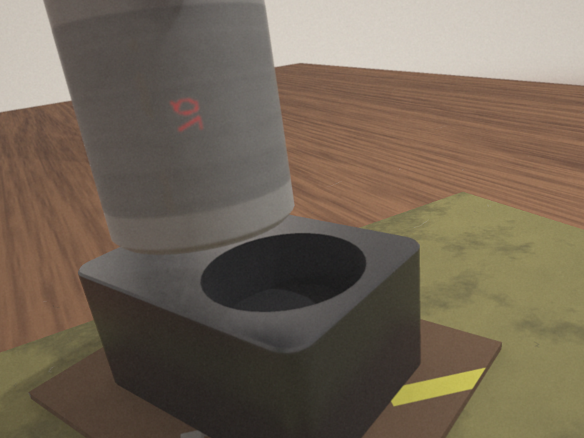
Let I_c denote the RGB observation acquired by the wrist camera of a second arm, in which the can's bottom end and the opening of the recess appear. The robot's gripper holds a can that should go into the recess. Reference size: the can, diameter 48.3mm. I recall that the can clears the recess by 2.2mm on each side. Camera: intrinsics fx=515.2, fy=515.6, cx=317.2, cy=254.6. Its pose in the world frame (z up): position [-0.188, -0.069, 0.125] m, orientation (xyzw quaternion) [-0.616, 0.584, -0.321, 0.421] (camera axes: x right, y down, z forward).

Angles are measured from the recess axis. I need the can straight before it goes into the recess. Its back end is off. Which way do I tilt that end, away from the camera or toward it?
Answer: Toward the camera.

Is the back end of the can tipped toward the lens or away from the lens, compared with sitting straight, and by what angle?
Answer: Away from the lens, 5°

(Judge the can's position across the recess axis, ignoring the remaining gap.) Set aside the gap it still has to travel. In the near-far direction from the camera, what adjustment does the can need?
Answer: Move it farther from the camera.

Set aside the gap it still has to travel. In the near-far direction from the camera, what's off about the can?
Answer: It's too near the camera.

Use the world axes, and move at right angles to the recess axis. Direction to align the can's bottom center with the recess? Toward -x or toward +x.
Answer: +x

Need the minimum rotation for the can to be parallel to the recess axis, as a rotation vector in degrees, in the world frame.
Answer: [2, -5, 0]

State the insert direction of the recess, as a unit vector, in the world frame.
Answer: [0.00, 0.00, -1.00]

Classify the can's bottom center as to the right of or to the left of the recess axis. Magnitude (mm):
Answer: Left, 20 mm

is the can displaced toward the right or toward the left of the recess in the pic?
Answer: toward the left
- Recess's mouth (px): (283, 267)
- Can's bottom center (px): (206, 223)
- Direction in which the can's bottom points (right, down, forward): [0.12, 0.93, 0.36]
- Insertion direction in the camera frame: [0.10, 0.89, 0.44]
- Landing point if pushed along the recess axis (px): (222, 299)
